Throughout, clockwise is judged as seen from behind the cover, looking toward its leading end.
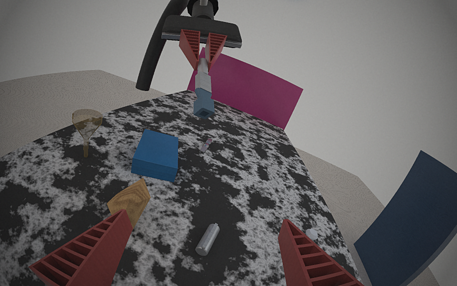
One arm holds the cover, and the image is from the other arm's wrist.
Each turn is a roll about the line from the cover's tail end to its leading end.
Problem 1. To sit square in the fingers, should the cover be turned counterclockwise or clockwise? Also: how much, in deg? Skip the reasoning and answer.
clockwise, 26.9°
